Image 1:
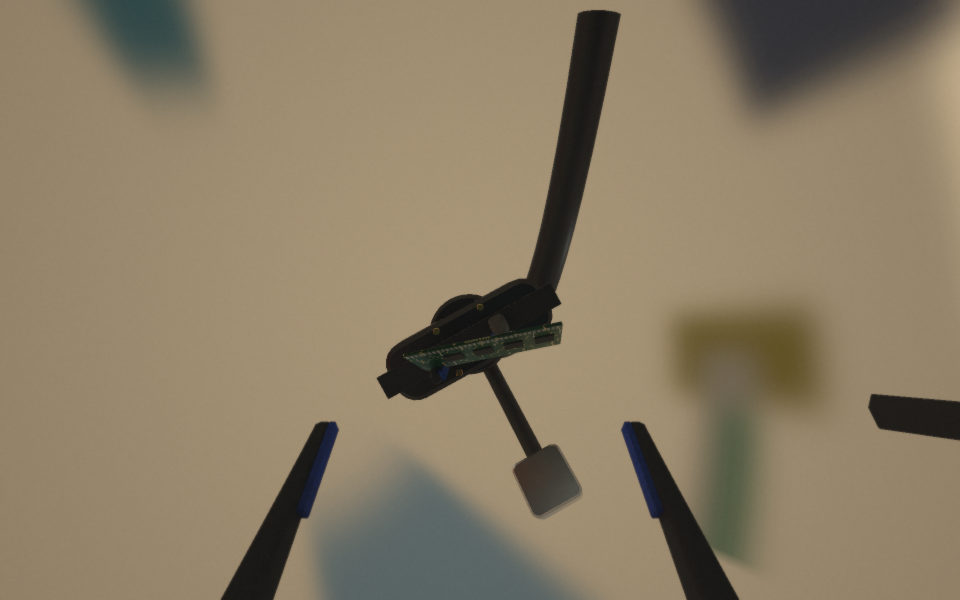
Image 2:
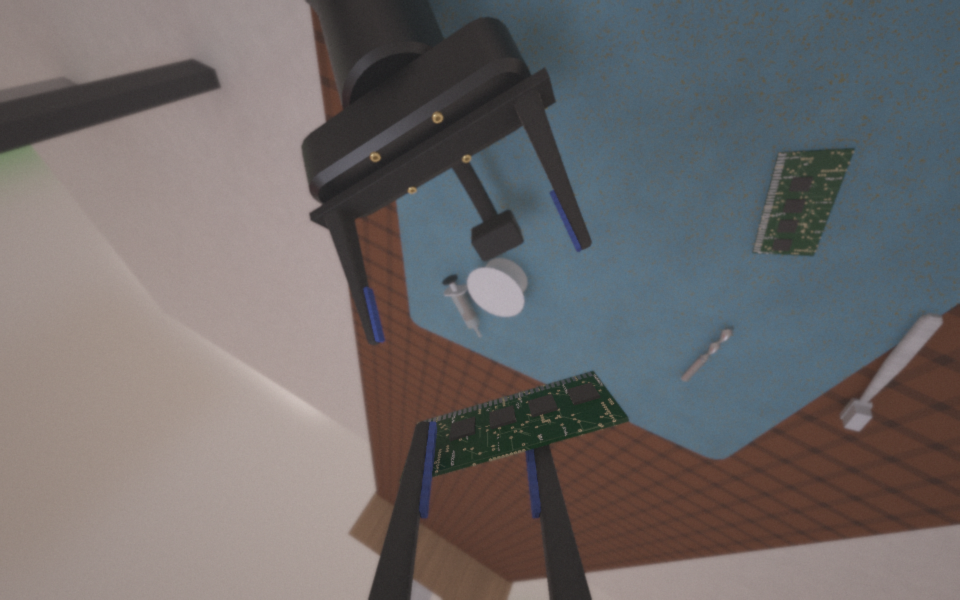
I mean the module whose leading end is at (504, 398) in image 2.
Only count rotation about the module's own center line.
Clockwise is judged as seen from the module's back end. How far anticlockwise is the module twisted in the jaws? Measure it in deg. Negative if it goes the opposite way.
17.9
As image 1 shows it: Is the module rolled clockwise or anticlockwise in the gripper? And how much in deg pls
Clockwise, 17.9°
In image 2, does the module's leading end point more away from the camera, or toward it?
Away
